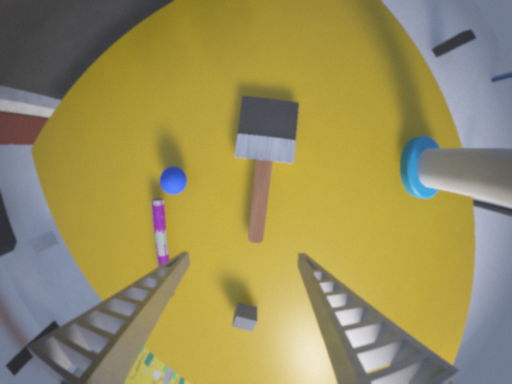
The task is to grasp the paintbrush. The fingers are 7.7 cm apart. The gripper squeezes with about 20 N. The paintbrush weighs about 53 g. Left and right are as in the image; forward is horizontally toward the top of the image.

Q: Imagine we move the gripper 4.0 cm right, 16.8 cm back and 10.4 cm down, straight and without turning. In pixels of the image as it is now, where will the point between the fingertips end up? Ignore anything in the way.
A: (276, 323)

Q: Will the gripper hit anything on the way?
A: Yes.

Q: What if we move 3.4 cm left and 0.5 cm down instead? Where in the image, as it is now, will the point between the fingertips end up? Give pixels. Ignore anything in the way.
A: (196, 255)

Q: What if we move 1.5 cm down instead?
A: (243, 251)

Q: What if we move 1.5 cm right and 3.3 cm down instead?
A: (263, 242)
